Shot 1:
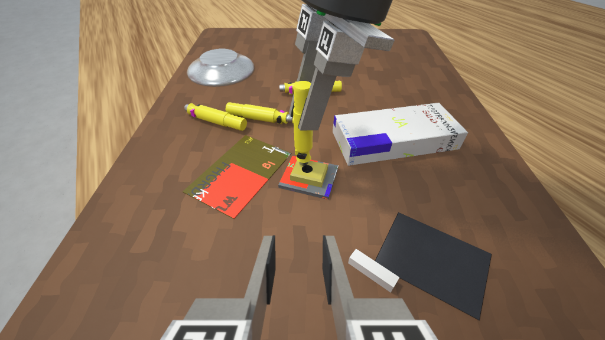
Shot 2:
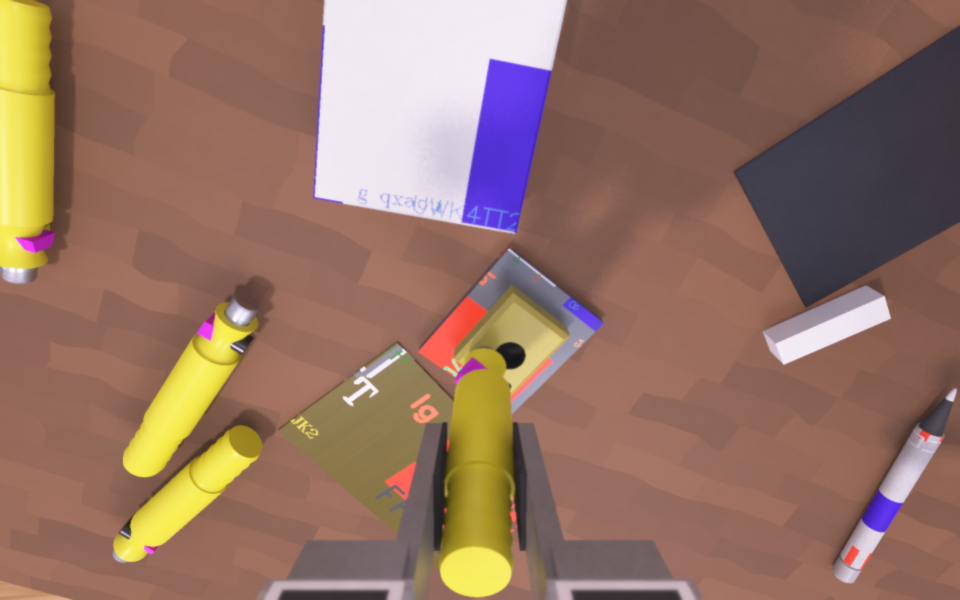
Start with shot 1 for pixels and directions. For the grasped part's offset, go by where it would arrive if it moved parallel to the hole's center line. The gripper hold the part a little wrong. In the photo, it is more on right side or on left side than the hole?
Left side

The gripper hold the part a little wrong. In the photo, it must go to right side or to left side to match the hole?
Right side

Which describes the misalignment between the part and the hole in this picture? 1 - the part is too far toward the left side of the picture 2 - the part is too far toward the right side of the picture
1

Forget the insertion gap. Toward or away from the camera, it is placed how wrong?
Too far away from the camera

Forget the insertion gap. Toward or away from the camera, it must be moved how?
Toward the camera
